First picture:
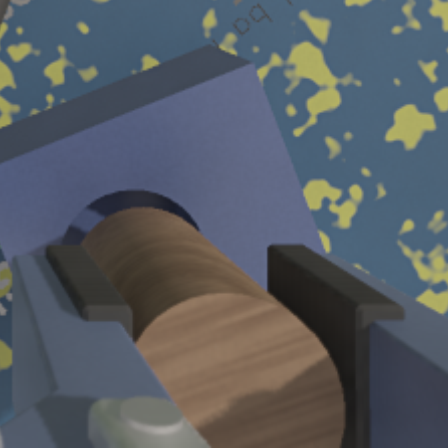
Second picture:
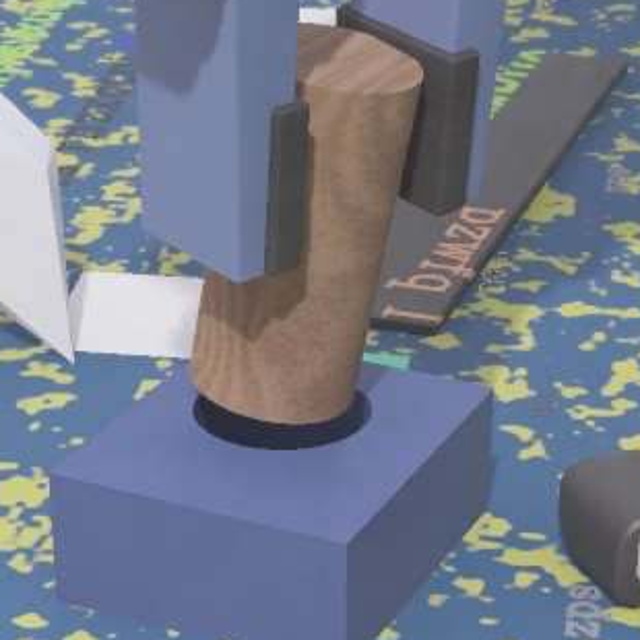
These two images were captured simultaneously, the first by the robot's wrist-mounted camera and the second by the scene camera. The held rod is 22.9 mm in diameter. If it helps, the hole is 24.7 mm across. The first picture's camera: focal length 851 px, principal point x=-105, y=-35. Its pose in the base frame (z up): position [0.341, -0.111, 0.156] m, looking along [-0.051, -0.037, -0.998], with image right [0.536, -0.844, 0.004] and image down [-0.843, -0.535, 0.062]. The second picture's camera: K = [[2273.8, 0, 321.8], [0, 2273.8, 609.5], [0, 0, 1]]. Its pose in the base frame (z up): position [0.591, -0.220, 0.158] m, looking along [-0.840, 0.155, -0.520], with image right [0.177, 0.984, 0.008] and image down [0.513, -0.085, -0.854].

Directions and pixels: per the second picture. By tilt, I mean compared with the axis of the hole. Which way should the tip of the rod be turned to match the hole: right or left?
Right
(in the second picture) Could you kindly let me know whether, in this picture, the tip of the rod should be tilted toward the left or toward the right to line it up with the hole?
The tip should be tilted toward the right.
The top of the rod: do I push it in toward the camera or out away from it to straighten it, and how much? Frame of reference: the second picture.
Out away from the camera, 2.6 degrees
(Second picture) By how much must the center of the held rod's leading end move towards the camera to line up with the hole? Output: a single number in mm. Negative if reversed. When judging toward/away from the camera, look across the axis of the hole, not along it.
0.3
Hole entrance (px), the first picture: x=132, y=263
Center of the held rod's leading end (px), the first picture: x=145, y=280
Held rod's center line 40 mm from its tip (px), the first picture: x=214, y=379
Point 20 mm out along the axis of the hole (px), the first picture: x=172, y=321
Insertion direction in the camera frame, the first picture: [0.00, -0.06, 1.00]
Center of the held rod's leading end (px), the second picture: x=271, y=381
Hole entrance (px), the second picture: x=282, y=408
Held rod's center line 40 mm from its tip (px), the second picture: x=324, y=105
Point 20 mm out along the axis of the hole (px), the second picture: x=282, y=273
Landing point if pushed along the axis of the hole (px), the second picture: x=271, y=408
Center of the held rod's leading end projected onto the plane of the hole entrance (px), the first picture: x=138, y=269
